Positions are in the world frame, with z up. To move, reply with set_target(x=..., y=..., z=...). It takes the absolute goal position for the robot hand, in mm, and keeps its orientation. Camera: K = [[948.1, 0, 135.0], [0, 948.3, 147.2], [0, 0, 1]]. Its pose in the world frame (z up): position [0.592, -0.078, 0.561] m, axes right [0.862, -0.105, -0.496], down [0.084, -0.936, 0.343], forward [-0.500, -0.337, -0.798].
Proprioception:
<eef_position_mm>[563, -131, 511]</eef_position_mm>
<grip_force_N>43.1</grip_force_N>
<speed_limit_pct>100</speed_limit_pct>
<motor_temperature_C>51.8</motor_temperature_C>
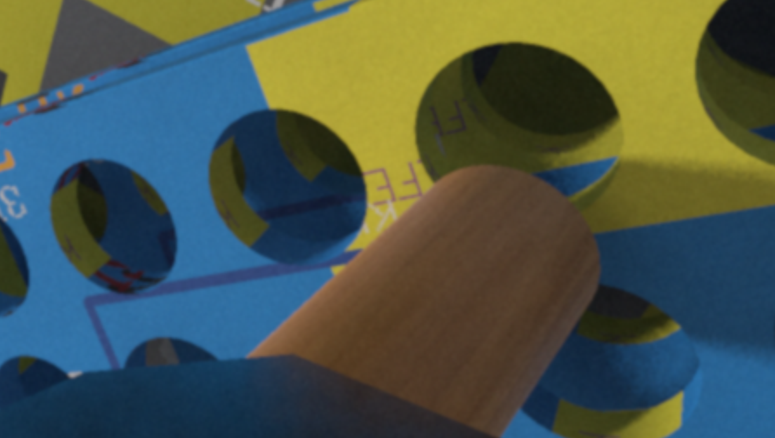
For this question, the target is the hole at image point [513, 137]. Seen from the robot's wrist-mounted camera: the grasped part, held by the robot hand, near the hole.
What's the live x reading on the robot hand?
563 mm

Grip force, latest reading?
43.1 N
